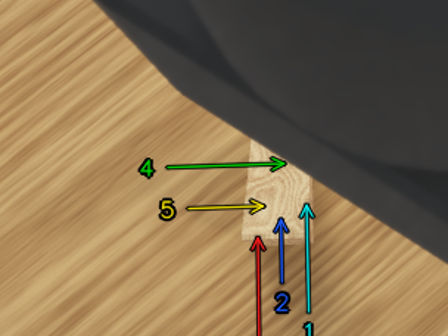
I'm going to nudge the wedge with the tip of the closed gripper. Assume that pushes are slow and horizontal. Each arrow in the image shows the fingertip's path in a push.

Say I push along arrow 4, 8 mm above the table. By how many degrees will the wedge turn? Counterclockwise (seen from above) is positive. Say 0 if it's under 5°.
-48
